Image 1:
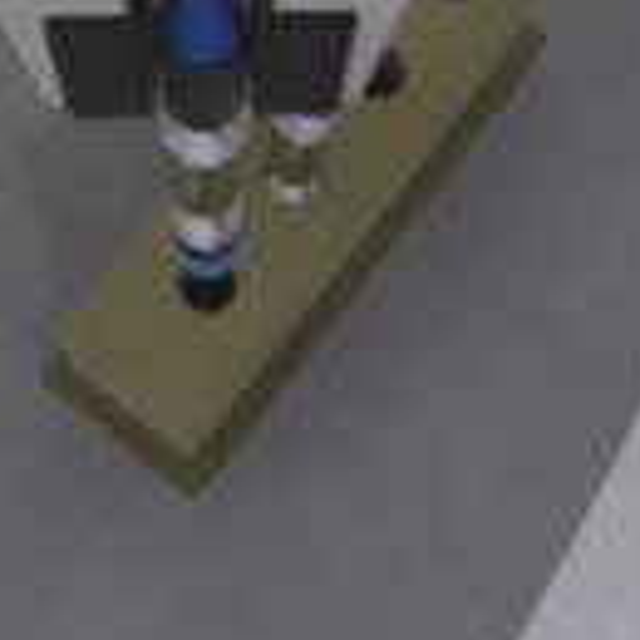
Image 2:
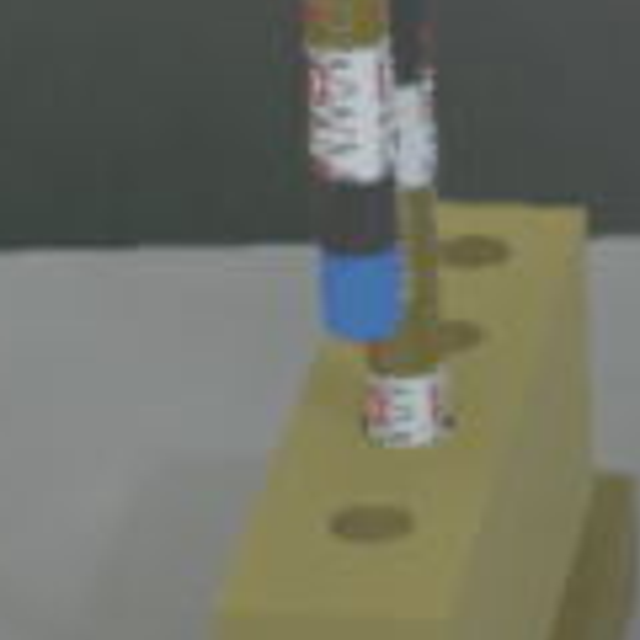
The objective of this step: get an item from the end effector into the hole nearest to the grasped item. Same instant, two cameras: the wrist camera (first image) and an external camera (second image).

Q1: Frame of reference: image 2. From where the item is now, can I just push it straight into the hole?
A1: Yes. It's lined up and straight, so push it straight in.
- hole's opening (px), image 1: (207, 282)
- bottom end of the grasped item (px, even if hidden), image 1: (207, 249)
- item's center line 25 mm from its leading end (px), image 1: (205, 202)
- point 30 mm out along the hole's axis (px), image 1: (206, 235)
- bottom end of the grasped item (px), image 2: (362, 328)
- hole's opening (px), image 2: (372, 519)
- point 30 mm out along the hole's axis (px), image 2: (359, 260)
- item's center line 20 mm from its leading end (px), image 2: (354, 151)
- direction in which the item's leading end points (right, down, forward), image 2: [0.01, 0.92, 0.39]
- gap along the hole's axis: 22 mm
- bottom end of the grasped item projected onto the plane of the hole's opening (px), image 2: (372, 519)
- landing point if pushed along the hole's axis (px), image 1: (207, 282)
